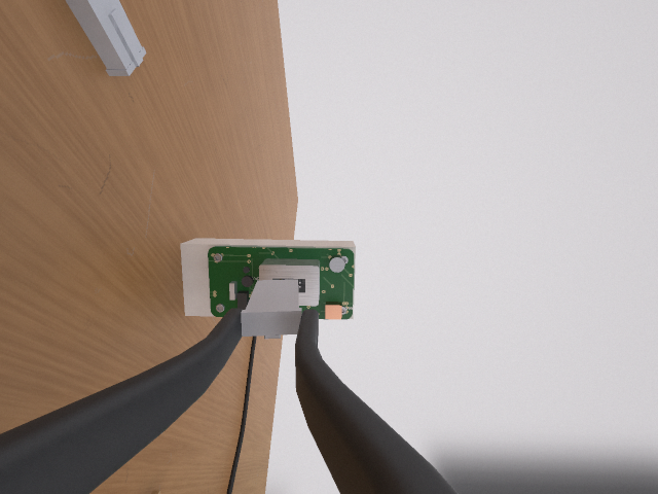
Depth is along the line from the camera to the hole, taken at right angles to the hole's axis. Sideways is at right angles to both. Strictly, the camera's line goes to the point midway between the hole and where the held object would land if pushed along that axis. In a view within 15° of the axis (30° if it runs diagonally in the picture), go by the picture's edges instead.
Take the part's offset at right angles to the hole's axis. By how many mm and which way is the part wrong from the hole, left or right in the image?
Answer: 4 mm left
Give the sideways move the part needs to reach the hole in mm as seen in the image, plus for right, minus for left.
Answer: +4 mm
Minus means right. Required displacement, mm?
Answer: -4 mm
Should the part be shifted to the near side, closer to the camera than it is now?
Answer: No
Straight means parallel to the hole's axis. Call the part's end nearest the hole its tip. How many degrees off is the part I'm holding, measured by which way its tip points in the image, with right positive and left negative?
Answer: -6.3°
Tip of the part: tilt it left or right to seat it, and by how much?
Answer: Right by 6.3°
